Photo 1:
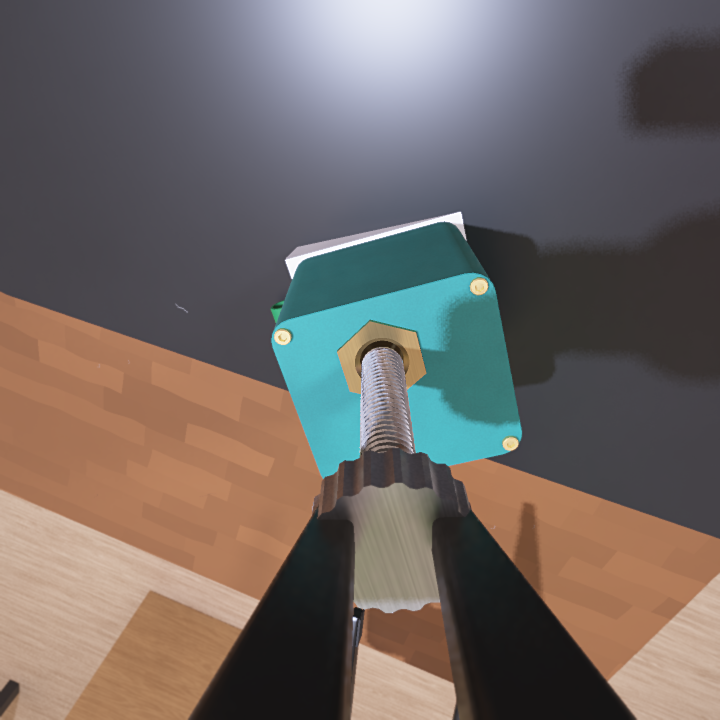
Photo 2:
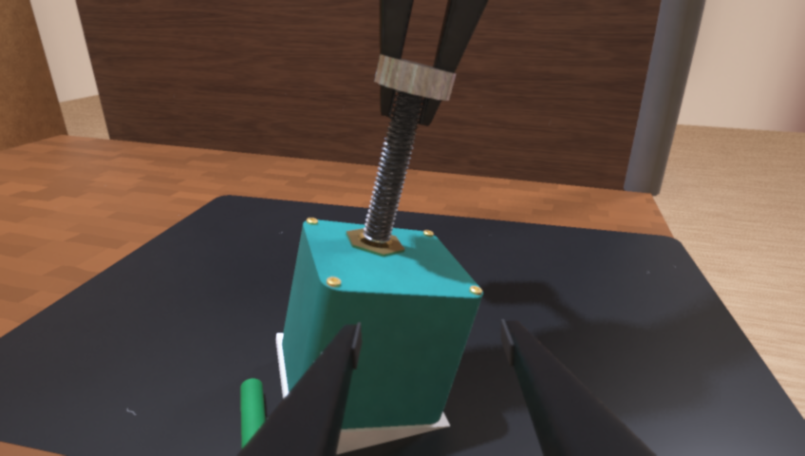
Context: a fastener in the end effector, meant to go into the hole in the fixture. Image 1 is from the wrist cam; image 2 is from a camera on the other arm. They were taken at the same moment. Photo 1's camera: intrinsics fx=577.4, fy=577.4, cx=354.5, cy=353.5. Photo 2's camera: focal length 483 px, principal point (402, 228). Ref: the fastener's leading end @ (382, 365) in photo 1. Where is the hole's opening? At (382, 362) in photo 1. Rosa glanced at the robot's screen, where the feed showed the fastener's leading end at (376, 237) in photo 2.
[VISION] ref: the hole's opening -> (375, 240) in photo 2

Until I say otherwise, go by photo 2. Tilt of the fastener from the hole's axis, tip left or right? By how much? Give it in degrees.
0.0 degrees

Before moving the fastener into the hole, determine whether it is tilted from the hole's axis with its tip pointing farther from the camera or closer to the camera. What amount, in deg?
closer, 0.1 degrees

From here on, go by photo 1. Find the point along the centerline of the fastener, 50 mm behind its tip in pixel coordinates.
(386, 441)

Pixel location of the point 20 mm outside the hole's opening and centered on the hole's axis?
(383, 388)

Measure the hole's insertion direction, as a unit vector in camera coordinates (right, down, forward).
[0.02, -0.43, 0.90]

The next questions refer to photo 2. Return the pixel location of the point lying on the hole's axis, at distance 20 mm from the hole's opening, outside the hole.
(383, 206)

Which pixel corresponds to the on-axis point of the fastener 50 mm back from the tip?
(397, 150)

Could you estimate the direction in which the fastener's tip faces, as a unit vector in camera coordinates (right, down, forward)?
[-0.24, 0.91, 0.34]

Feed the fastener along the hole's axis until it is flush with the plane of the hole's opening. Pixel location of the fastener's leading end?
(375, 240)

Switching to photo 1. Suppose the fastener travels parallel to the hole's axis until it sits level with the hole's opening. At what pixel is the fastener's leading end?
(382, 363)

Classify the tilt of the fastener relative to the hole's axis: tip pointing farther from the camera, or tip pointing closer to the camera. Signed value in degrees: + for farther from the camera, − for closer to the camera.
0.1
